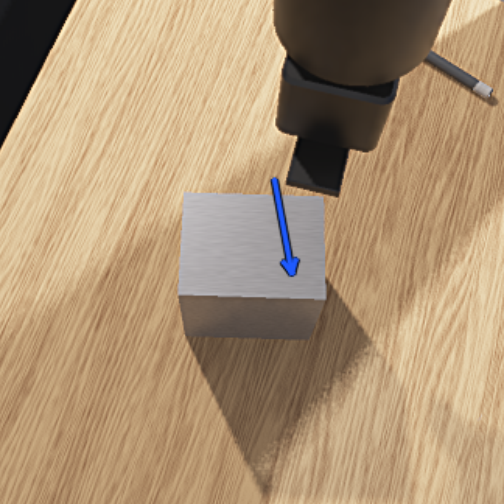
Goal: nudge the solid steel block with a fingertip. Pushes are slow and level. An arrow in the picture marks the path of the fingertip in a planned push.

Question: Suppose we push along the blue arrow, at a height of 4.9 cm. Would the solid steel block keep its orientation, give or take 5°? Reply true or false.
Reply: false
